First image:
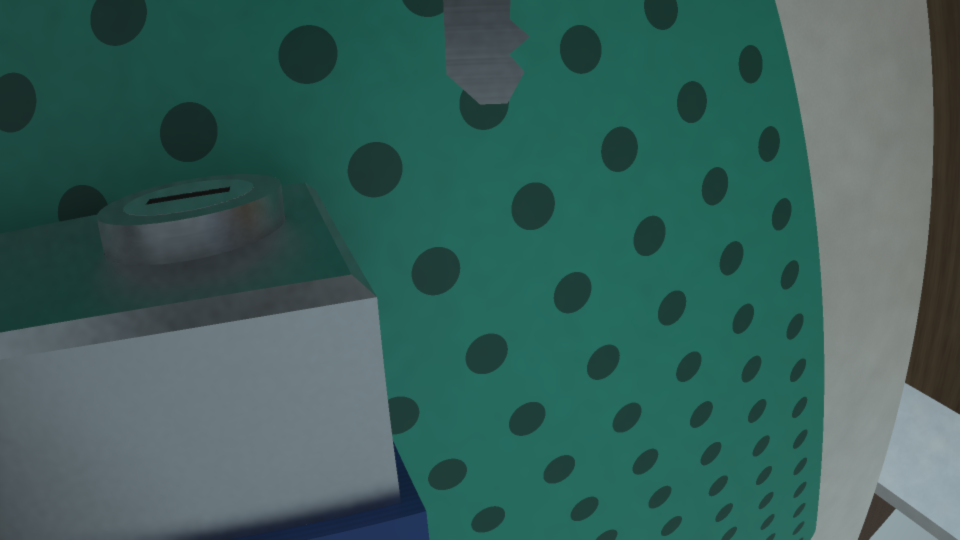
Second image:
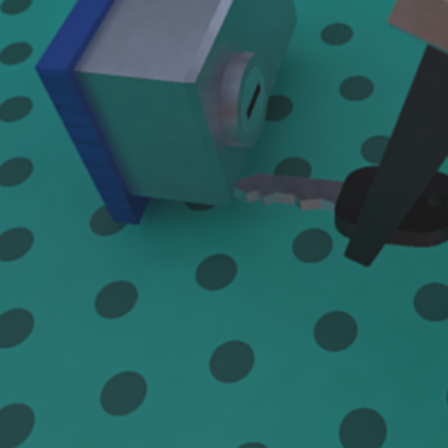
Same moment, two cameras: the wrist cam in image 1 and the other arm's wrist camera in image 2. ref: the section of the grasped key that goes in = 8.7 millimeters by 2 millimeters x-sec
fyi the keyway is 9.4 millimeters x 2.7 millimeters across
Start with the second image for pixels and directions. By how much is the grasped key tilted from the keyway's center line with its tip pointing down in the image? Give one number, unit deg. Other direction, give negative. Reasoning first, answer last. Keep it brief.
Tip at [236, 188]
30 mm back along its center line: [398, 203]
If it were straight, that would be at [397, 208]
The difference has a component of 4.2 px up in the image
At about 5.65 px/mm, that's 4.2 / 5.65 = 0.7 mm
Its tail end leans asin(0.7 / 30) = 1° that way, so its tip points down in the image
So: 1
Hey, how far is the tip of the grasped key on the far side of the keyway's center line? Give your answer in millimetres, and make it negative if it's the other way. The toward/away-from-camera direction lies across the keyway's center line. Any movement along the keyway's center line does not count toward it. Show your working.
The second image: tip at [236, 188], keyway at [253, 100]
The first image: tip at [493, 103], keyway at [188, 195]
Let g be the gap along the axis, d the offset away from the second image's camera, and s the offset downward in the second image
s ≈ 17.7 mm
In the second image it looks -1.3 mm out along the axis: 0.95 g + 0.31 d - 0.02 s = -1.3
In the first image it looks 28.7 mm across the axis (right is positive): -0.49 d + 0.87 s = 28.7
Solving: g = 7.9 mm, d = -27.1 mm
So: -27.1
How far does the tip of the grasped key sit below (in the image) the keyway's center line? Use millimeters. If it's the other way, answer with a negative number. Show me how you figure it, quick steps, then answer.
Tip at [236, 188], keyway at [253, 100]
Gap along the axis ≈ 7.7 mm
Pushed straight in, it lands at [196, 183]
Its miss has a component of 88.1 px down in the image
Scale that way ≈ 4.99 px/mm
Offset = 88.1 / 4.99 = 17.7 mm
So: 17.7
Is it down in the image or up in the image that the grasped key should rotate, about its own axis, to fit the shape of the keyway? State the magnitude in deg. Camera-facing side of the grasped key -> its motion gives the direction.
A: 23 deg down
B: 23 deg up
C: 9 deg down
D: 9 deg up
A
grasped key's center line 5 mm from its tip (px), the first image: [491, 51]
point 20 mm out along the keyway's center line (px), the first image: [171, 7]
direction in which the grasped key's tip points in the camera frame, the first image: [0.04, 0.93, 0.38]
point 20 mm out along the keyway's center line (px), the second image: [343, 110]
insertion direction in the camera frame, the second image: [-0.98, -0.10, 0.14]
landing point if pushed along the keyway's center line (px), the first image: [493, 180]
